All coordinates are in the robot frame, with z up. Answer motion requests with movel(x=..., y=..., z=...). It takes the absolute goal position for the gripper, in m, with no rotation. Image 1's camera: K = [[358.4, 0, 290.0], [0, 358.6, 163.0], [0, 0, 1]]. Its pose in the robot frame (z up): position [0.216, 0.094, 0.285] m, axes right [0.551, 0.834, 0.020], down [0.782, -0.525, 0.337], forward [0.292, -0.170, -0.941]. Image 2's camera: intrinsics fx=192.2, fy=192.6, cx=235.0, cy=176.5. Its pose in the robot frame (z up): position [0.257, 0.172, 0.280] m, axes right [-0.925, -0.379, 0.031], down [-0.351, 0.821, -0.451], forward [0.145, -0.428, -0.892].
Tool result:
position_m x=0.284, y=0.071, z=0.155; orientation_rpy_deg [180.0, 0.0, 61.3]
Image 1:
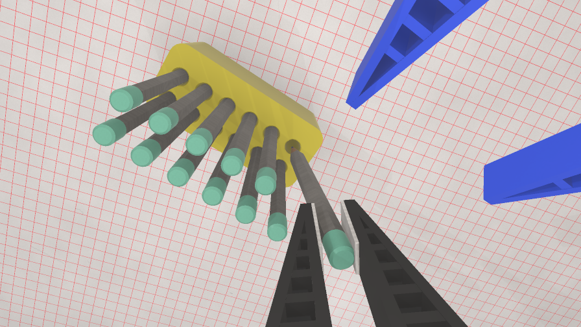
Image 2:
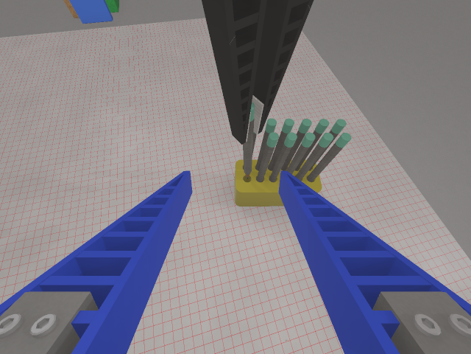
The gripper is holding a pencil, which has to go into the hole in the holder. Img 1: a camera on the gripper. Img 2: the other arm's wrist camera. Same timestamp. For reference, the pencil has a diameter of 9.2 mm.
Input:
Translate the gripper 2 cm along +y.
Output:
movel(x=0.284, y=0.091, z=0.155)

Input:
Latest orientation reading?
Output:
[180.0, 0.0, 61.3]
